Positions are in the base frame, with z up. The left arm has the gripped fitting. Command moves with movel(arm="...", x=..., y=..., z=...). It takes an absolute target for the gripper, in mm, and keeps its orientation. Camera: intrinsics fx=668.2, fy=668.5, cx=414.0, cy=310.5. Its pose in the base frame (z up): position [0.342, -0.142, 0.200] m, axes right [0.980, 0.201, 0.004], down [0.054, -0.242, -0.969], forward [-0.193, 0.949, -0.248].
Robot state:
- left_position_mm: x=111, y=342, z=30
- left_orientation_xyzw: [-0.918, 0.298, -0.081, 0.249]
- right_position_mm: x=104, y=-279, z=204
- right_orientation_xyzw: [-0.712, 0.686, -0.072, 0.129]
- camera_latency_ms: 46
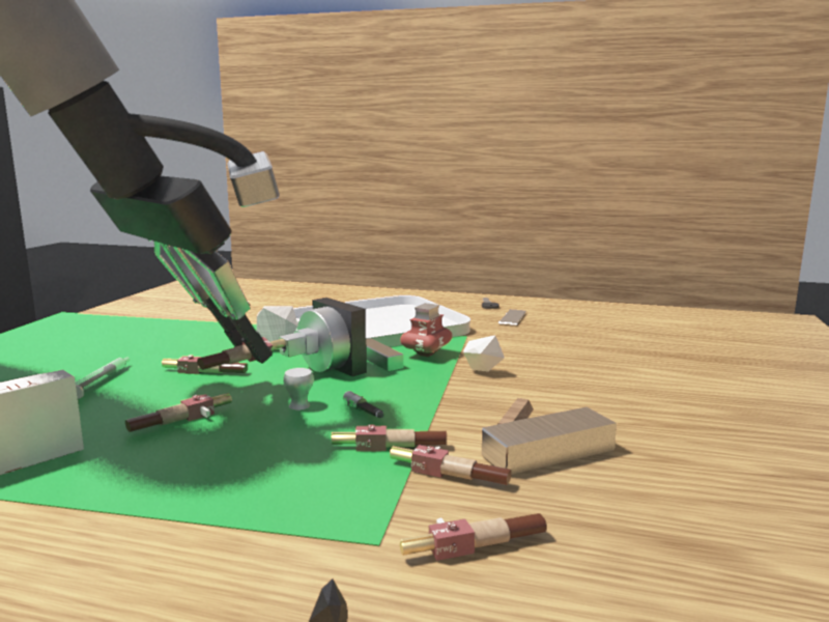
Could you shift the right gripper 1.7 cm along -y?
movel(arm="right", x=104, y=-296, z=204)
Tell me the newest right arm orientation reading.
[-0.712, 0.686, -0.072, 0.129]
